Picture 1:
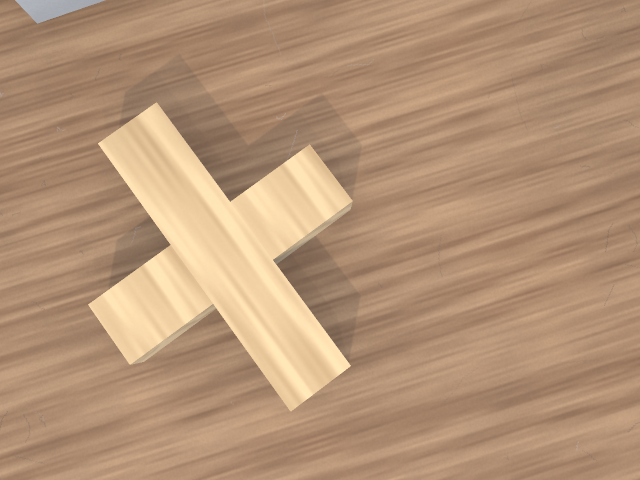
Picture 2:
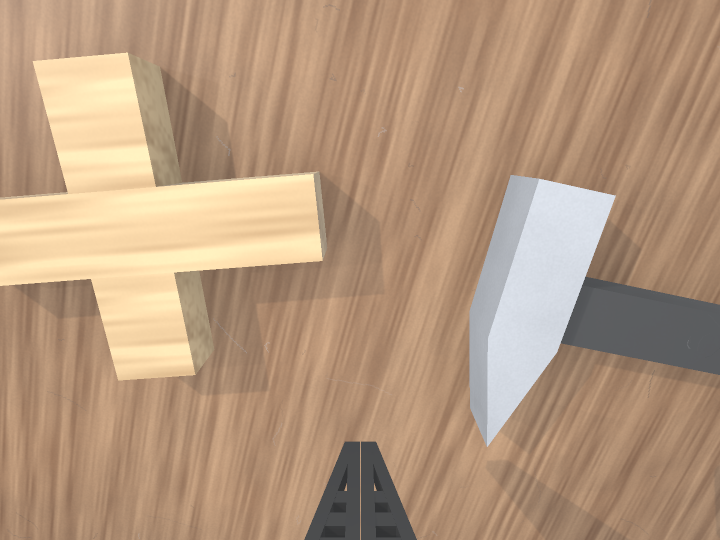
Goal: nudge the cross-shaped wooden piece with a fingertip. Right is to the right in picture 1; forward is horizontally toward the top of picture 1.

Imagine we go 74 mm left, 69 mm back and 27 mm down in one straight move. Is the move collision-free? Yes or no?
Yes
